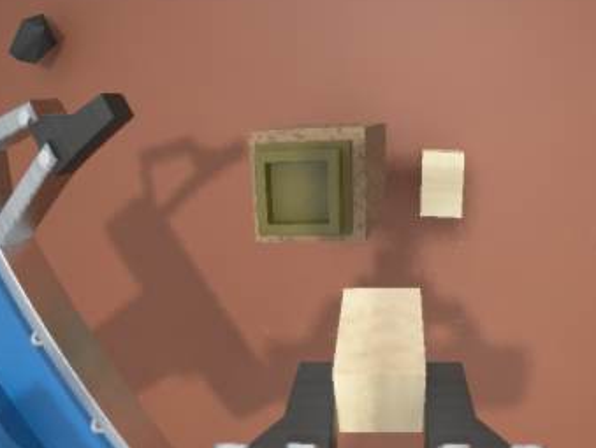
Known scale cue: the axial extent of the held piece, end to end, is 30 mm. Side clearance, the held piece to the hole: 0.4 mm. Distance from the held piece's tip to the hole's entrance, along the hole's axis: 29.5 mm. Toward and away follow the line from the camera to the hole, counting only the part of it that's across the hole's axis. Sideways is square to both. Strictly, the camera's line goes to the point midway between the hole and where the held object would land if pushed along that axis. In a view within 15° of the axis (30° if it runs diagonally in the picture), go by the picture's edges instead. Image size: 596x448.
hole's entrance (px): (296, 193)
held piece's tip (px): (382, 318)
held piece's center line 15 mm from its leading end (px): (381, 358)
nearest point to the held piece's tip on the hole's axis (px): (267, 212)
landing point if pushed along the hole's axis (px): (390, 281)
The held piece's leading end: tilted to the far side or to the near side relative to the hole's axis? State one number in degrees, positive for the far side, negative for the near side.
-11
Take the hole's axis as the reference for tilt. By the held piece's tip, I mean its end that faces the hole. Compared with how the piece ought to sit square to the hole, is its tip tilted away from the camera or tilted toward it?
Toward it
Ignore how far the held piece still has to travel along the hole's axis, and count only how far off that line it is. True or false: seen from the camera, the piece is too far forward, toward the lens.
False
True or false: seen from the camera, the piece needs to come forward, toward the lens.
True
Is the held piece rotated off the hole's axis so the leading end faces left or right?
left
